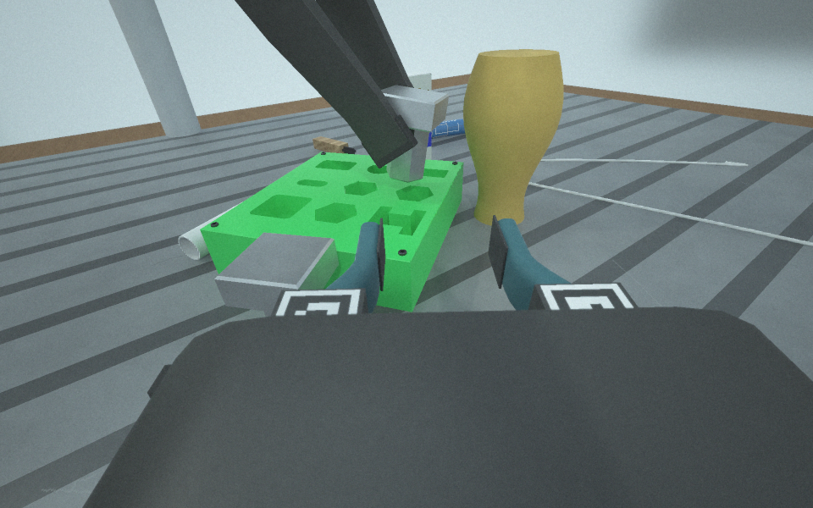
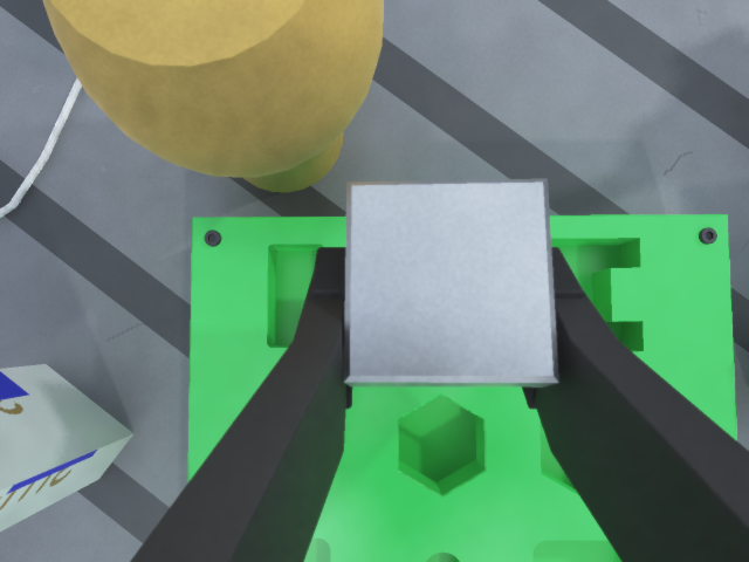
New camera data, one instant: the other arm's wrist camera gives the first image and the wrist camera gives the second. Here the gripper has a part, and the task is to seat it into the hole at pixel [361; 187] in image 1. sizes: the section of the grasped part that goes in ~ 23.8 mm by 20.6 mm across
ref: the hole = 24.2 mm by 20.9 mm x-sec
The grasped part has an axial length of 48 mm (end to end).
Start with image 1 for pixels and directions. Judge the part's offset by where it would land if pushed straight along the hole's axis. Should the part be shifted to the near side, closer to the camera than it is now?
No
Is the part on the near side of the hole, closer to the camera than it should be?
Yes
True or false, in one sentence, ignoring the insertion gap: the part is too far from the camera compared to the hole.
False, it is not too far from the camera.
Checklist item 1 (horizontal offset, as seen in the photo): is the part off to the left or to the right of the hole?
Right
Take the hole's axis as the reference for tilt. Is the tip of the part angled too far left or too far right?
Too far left
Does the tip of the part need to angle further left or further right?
Further right
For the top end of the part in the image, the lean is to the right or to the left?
right
